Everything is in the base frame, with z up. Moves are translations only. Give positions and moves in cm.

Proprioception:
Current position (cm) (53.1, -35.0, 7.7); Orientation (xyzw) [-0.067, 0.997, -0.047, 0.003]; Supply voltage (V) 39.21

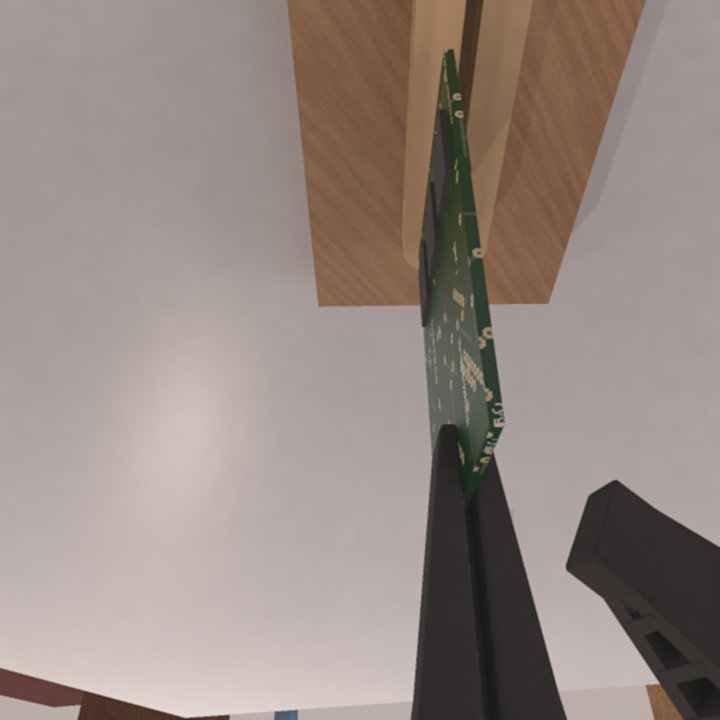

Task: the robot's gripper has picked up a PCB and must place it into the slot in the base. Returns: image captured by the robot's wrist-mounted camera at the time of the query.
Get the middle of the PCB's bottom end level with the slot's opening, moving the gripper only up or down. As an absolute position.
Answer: (53.1, -35.0, 7.3)
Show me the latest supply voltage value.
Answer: 39.21 V
